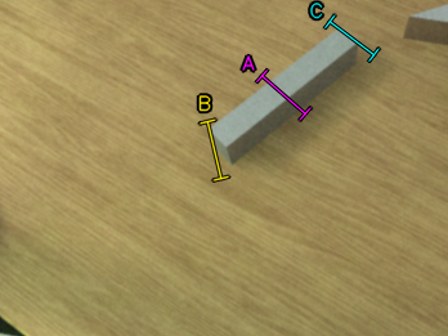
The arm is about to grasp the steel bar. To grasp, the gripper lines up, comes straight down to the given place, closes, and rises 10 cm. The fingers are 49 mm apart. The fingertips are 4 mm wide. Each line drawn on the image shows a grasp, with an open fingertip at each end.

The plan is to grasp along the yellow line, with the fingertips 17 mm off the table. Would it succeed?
No.
